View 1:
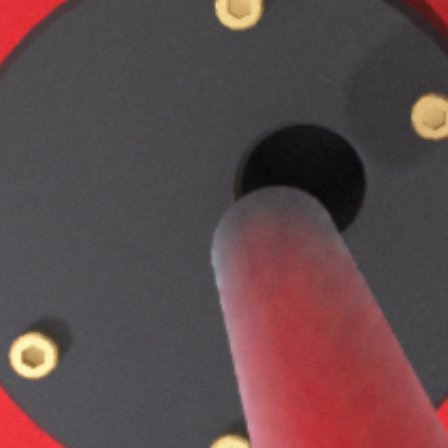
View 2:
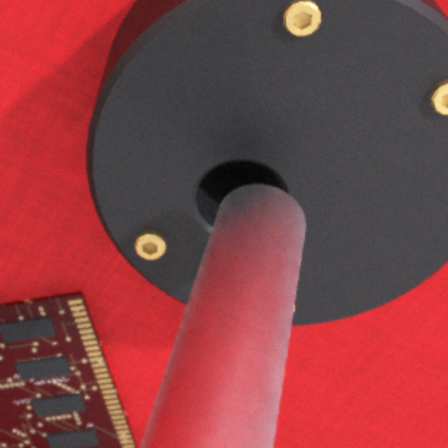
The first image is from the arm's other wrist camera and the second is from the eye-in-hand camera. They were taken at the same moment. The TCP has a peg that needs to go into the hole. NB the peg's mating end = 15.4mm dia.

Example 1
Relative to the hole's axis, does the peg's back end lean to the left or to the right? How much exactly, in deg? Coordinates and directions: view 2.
11° left

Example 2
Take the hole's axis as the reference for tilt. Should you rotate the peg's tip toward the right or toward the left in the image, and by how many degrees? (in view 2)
Toward the left, 11°

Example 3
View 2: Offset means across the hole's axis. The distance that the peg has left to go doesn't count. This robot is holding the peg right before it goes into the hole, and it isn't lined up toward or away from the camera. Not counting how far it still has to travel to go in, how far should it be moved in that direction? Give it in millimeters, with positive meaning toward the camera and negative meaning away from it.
-3.4 mm

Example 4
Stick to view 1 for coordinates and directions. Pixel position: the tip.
(274, 247)

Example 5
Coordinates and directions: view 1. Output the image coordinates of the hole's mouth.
(303, 187)

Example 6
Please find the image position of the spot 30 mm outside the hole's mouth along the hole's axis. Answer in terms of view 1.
(291, 268)

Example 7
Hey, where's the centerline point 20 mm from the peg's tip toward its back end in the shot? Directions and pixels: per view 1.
(298, 310)

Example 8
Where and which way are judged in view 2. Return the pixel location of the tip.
(261, 222)

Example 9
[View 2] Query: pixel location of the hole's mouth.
(240, 201)

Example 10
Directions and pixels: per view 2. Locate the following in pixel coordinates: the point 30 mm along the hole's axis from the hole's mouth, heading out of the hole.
(248, 304)

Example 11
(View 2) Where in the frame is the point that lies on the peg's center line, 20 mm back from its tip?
(243, 293)

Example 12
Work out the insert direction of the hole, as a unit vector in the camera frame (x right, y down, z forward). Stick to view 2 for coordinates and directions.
[0.08, -0.48, 0.87]

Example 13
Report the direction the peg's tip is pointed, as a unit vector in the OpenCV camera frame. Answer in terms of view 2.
[0.27, -0.47, 0.84]

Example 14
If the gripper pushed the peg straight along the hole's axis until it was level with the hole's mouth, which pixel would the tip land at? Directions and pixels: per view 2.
(256, 184)

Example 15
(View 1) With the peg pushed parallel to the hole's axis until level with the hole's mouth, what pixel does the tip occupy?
(281, 214)
